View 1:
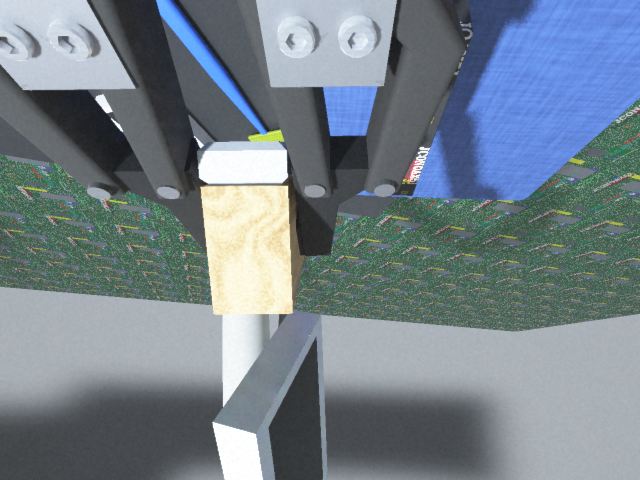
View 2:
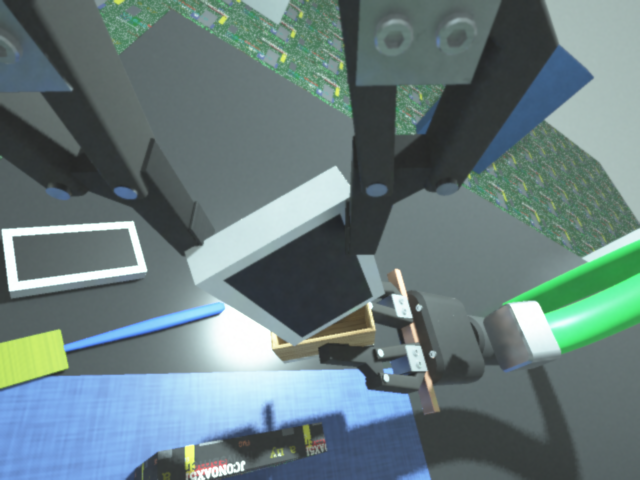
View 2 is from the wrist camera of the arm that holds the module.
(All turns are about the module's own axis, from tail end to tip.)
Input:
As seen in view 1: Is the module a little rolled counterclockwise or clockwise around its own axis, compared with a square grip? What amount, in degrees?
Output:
27 deg clockwise
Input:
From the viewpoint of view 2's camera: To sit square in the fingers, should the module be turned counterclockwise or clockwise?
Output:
clockwise
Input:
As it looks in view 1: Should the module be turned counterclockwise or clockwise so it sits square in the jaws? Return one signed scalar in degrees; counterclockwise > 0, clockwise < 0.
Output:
+27
